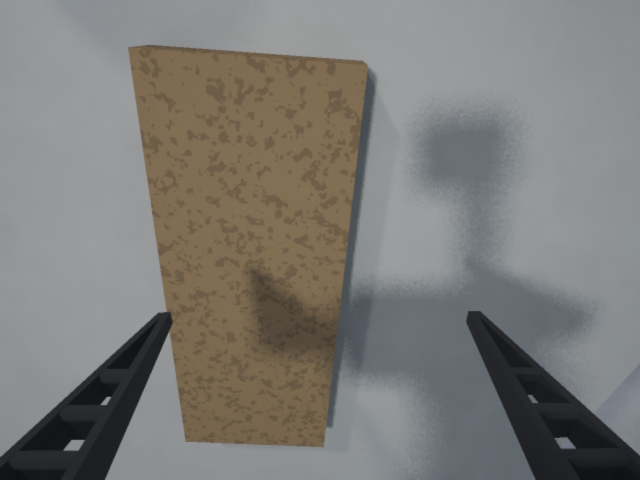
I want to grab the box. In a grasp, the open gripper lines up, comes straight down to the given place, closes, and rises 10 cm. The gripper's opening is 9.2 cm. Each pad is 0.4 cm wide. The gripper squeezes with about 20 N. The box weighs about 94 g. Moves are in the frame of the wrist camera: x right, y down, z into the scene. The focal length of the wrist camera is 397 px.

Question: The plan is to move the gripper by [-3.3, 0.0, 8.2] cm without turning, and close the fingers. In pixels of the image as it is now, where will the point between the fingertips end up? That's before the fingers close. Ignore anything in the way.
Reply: [255, 287]

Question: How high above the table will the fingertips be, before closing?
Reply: 0.7 cm

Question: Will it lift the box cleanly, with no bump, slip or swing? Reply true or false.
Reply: true

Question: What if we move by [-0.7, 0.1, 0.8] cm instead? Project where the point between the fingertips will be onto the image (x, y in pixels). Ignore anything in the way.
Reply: [298, 314]

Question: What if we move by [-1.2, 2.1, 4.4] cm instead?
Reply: [291, 346]

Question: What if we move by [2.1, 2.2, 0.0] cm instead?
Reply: [387, 386]

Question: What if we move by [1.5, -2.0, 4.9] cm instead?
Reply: [355, 249]

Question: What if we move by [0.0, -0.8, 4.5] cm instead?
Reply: [319, 278]

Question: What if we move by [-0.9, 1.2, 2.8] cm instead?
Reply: [295, 334]

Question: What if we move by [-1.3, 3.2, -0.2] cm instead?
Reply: [278, 422]

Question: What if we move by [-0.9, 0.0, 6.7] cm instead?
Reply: [300, 290]
